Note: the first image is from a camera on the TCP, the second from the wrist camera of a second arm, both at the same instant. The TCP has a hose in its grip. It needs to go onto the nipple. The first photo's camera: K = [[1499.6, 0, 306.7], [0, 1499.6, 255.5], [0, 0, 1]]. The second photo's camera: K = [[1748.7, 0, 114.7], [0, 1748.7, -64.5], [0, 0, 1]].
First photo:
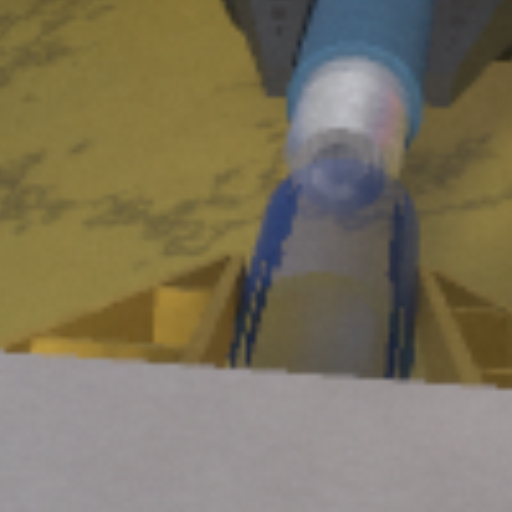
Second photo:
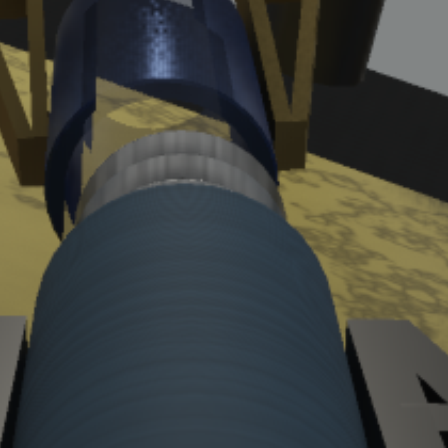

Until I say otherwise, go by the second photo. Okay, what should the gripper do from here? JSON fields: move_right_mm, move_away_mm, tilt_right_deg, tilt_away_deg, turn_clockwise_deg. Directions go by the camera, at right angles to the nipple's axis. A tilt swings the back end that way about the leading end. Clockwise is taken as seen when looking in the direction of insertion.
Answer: {"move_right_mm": 1.5, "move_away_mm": -2.9, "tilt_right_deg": 1, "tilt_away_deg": 4, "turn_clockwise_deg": 0}
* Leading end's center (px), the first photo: (341, 230)
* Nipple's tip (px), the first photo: (339, 171)
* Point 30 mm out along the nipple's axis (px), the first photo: (315, 277)
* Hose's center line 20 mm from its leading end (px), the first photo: (330, 298)
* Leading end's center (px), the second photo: (161, 189)
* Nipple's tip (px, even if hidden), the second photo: (179, 207)
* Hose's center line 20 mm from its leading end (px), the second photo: (155, 104)
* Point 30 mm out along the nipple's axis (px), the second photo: (175, 95)
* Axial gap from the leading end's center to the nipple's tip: 12.0 mm
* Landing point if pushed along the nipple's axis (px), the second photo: (162, 241)
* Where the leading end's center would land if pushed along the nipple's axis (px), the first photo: (349, 190)
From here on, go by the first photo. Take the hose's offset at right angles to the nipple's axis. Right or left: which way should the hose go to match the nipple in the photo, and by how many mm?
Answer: Left, 1.9 mm
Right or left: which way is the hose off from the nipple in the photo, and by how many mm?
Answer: Right, 1.9 mm
